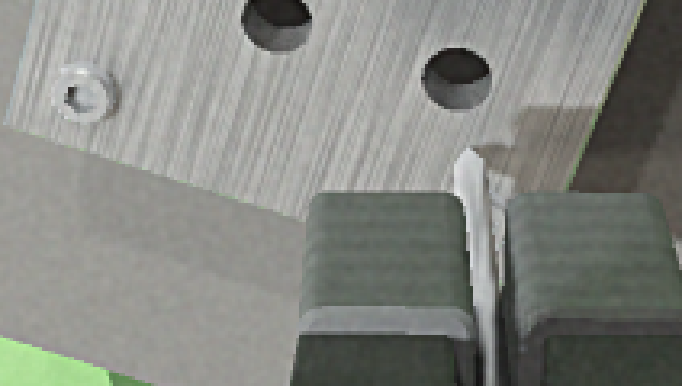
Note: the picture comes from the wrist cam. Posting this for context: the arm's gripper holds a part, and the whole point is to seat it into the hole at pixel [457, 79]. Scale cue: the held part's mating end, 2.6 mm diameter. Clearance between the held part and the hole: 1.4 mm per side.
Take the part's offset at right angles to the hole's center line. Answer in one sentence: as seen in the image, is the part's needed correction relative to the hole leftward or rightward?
Its needed correction is leftward.

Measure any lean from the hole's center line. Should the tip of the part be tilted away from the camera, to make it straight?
No

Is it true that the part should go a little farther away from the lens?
No

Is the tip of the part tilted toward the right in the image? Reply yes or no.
no
